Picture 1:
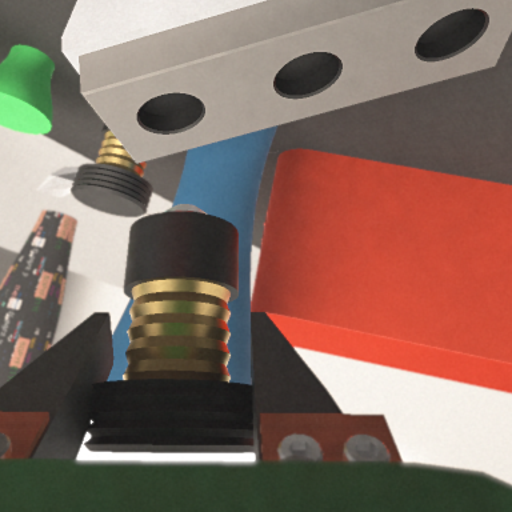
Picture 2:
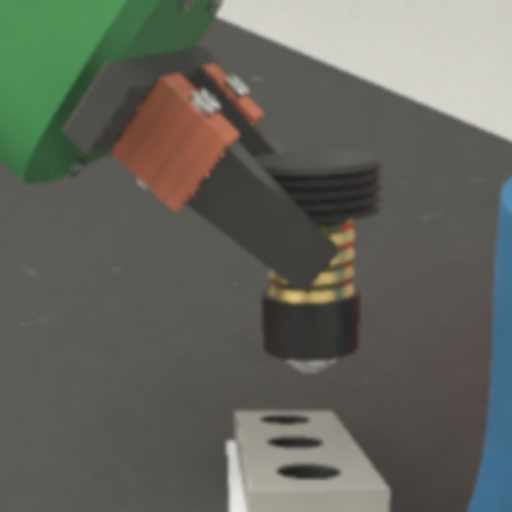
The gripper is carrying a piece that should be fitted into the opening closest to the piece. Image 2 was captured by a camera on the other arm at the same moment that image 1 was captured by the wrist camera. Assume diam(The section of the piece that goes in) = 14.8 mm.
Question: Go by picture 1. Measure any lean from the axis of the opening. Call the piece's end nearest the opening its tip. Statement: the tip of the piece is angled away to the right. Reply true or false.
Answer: true

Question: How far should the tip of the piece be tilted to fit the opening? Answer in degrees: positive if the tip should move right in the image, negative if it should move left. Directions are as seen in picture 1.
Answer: -11°

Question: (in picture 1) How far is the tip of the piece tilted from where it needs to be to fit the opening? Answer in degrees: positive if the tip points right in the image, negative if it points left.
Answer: +11°
